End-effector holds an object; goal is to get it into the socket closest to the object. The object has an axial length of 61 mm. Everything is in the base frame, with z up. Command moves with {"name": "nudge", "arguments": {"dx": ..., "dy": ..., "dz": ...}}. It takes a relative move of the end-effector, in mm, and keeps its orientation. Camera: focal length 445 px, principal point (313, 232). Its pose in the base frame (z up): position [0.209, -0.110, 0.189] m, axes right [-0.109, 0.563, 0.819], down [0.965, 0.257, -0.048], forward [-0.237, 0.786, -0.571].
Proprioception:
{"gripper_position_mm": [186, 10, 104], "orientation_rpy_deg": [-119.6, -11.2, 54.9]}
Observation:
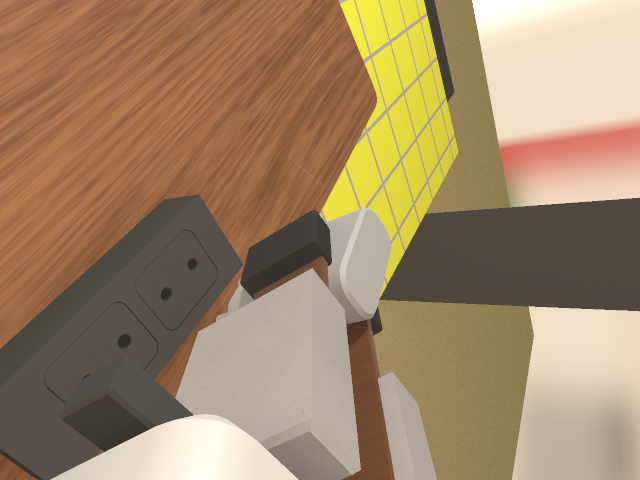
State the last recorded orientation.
[-119.6, -11.2, 54.9]

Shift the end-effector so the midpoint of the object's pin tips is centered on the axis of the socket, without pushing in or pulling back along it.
{"name": "nudge", "arguments": {"dx": -10, "dy": 8, "dz": 0}}
